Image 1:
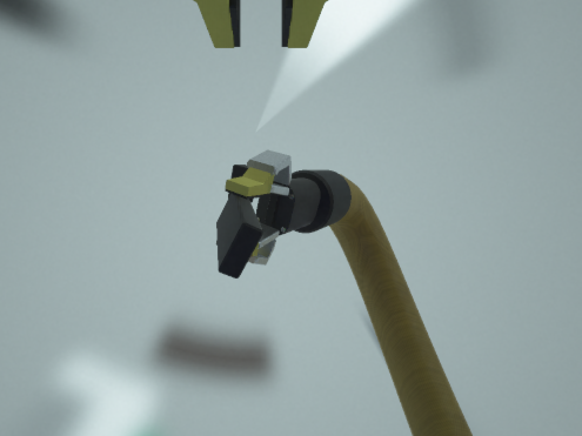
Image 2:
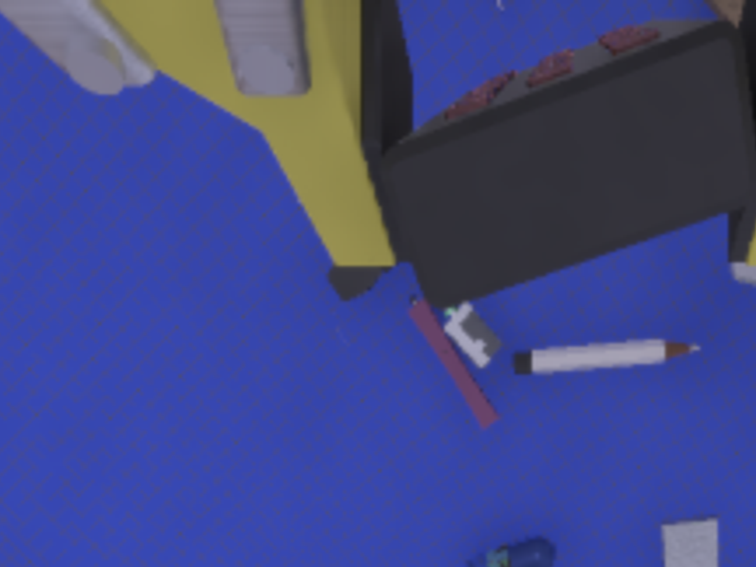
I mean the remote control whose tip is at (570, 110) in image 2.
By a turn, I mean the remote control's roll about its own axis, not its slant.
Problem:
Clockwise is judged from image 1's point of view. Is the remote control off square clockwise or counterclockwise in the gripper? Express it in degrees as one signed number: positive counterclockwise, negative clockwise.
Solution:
-16
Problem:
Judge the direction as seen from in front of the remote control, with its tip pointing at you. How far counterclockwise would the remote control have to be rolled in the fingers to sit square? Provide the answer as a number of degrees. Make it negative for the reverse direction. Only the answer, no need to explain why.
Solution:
16
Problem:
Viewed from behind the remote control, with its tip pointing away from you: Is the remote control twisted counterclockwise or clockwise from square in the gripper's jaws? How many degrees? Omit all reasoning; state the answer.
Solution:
16 degrees counterclockwise
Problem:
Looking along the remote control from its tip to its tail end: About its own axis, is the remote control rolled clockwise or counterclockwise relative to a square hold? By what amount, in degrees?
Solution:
16 degrees clockwise
